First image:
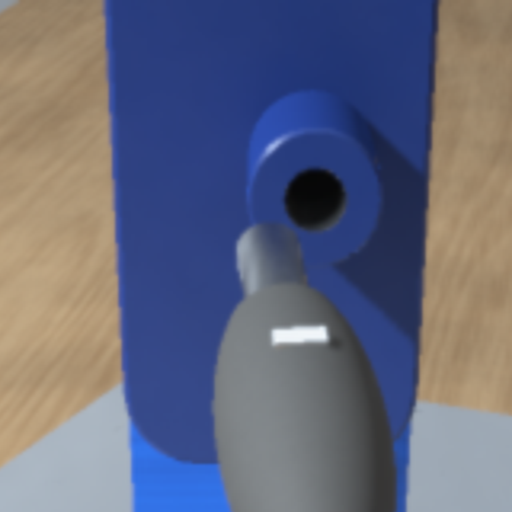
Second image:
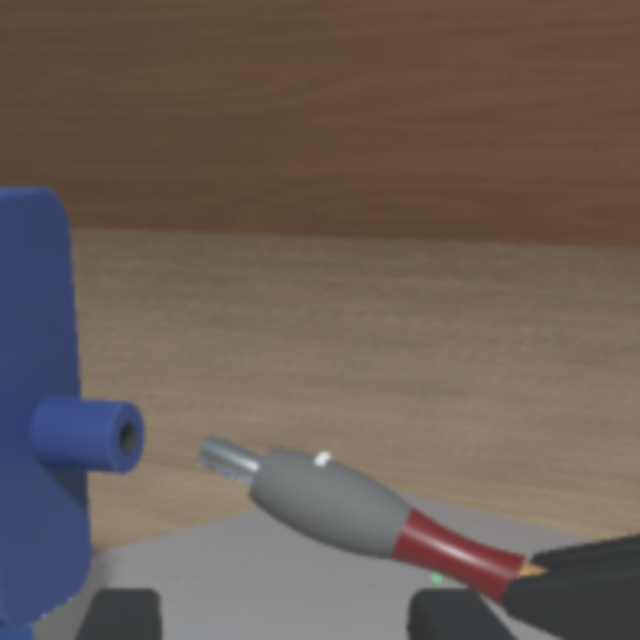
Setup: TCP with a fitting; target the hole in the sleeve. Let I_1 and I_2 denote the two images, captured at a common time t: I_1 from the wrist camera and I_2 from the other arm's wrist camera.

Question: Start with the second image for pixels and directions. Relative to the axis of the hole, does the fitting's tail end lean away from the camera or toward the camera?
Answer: away
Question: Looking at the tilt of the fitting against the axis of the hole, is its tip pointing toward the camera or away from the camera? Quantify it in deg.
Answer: 12.6° toward
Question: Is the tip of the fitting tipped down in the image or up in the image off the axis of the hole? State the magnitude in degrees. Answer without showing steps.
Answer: 18.2° up
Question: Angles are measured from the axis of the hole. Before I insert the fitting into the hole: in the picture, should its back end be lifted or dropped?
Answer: Lifted
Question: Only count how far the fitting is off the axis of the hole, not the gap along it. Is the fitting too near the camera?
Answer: Yes
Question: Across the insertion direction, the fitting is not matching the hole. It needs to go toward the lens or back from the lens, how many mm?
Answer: Back from the lens, 4.9 mm.
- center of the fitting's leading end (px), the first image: (268, 247)
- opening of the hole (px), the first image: (315, 200)
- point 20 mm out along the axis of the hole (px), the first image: (321, 258)
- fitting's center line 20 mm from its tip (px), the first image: (295, 395)
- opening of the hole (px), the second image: (128, 438)
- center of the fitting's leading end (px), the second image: (204, 448)
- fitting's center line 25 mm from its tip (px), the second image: (328, 502)
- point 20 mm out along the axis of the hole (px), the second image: (222, 446)
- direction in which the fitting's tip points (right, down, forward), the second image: [-0.89, -0.41, 0.19]
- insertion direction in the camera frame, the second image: [-0.89, -0.12, 0.44]
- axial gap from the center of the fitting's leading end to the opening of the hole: 18.7 mm
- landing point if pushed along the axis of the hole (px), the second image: (115, 441)
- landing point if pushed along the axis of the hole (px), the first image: (267, 193)
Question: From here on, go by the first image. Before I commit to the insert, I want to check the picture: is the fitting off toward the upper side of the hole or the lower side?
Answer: It's off toward the upper side in the picture.
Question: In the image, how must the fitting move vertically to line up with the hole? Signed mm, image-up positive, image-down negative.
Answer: -0.6 mm
